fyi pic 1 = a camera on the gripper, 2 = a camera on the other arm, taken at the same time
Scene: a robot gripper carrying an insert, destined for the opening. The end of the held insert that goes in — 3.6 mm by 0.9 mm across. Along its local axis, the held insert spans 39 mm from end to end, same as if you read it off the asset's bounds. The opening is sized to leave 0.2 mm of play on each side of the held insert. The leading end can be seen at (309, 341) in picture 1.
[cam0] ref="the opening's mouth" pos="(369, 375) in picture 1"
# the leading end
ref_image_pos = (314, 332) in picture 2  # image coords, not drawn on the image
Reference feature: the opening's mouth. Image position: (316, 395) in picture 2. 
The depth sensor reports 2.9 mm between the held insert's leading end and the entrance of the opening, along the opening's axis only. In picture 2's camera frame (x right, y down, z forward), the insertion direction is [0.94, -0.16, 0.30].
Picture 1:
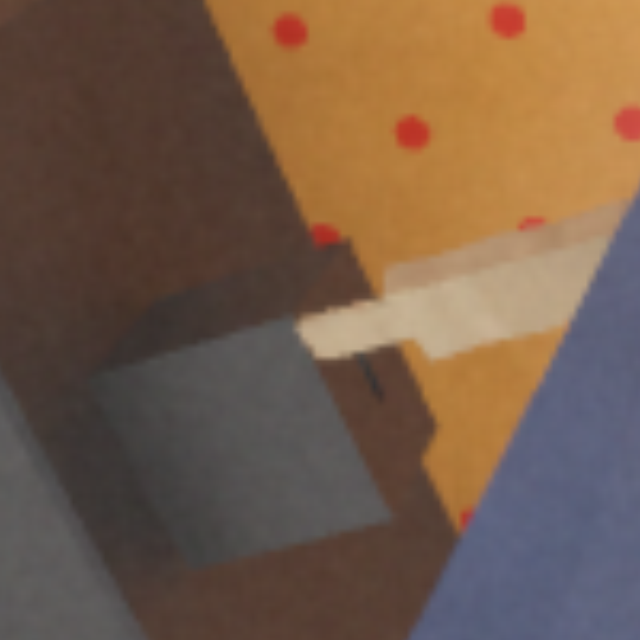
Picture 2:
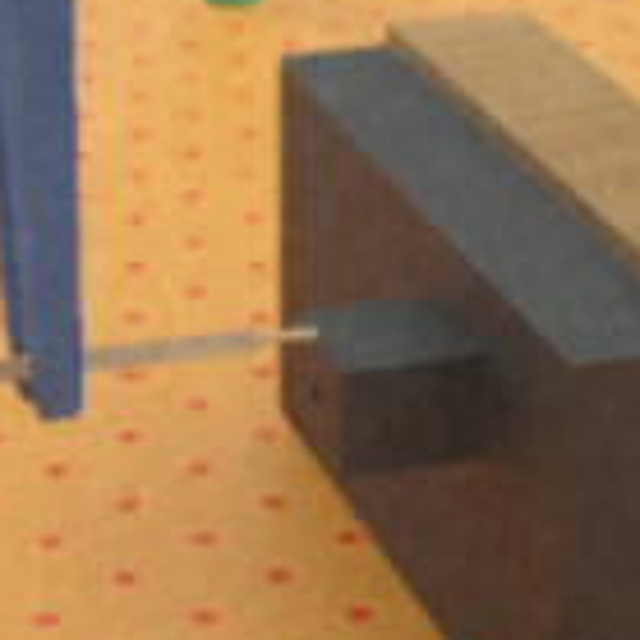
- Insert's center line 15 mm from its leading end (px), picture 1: (536, 279)
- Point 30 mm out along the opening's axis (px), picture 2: (43, 435)
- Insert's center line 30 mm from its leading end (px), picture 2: (24, 367)
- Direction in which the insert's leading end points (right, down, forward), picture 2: [0.95, -0.15, 0.28]
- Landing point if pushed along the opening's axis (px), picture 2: (341, 328)
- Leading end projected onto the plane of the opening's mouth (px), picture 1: (268, 353)
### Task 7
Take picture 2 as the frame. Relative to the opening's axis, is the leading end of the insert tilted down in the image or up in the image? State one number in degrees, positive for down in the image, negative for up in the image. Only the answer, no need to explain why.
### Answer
+1
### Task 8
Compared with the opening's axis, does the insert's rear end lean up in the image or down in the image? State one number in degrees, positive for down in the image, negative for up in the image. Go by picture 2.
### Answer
-1
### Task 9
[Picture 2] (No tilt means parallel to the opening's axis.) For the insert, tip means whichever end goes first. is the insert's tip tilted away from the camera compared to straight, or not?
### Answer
no
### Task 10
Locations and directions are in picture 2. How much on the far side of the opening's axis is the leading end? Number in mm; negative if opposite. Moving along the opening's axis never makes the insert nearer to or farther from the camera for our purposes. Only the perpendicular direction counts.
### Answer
-11.8
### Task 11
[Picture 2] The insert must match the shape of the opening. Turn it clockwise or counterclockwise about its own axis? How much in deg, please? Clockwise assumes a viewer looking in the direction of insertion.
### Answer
Can't tell exactly from this view: somewhere between 38 degrees clockwise and 0 degrees. A closer look or another angle would help.
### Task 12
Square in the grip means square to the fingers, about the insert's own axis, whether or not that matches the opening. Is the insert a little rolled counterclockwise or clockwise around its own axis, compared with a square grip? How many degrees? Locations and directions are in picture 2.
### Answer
Hard to tell from this view: somewhere between 14 degrees clockwise and 24 degrees counterclockwise. A closer look or another angle would help.
